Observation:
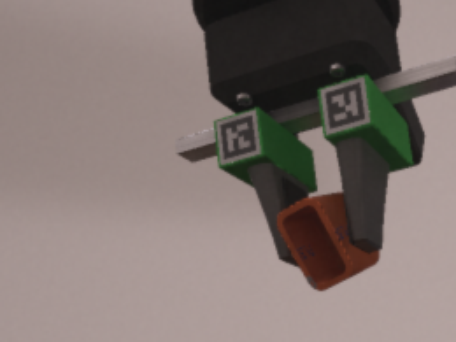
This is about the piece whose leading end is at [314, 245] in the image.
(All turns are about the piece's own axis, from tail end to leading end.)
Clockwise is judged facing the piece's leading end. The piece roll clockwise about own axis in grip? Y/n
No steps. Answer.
No

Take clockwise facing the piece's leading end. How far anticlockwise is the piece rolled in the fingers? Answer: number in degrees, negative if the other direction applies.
+13
